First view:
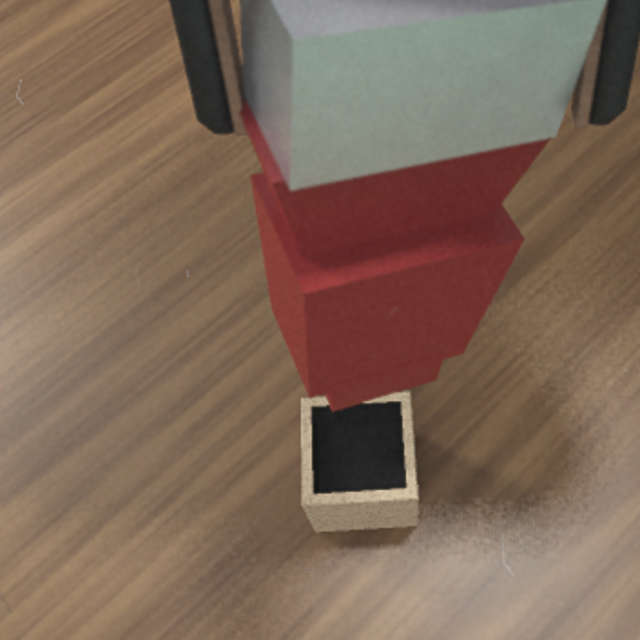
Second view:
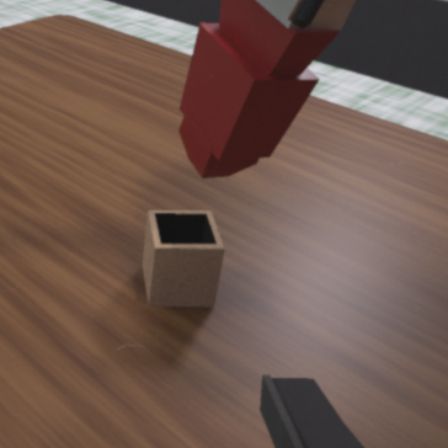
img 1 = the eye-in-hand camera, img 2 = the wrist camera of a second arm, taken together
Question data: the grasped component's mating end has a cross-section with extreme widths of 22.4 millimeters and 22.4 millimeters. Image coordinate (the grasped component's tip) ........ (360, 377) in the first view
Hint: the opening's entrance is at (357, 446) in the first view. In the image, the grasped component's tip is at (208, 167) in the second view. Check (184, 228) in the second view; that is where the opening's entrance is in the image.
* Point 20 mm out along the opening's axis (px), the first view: (353, 419)
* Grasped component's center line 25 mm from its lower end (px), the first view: (371, 305)
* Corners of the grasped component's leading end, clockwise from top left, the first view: (324, 363), (375, 348), (396, 392), (344, 408)
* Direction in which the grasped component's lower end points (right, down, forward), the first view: [-0.13, 0.54, 0.83]
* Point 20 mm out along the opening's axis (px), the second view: (190, 187)
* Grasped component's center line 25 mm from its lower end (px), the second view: (230, 114)
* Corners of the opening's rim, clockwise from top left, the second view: (154, 213), (206, 213), (217, 244), (160, 244)
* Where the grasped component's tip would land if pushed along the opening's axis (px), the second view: (198, 231)
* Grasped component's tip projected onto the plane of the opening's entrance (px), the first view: (366, 424)
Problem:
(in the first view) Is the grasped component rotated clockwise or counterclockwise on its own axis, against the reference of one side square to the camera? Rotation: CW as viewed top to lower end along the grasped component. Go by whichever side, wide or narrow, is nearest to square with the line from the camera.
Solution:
Counterclockwise
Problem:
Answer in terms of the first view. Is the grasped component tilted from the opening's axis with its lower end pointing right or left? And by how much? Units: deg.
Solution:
9 degrees left
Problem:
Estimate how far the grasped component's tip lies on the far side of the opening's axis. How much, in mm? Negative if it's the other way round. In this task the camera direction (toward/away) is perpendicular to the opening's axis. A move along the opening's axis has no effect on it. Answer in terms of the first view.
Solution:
5.3
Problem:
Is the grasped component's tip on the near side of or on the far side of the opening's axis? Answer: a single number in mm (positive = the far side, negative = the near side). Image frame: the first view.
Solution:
5.3
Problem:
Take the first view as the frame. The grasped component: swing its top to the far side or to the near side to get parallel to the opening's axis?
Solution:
Near side
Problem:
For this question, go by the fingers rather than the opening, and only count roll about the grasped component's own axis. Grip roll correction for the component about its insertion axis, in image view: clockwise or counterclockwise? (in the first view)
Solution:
clockwise
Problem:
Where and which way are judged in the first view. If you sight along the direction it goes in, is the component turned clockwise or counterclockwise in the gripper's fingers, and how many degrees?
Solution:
Counterclockwise, 23 degrees
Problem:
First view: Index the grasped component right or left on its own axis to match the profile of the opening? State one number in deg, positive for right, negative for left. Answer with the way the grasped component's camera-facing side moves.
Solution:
-19
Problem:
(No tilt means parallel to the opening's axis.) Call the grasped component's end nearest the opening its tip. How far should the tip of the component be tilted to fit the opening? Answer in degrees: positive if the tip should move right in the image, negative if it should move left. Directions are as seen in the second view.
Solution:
+11°
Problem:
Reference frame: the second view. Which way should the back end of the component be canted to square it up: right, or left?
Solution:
It should be canted left.
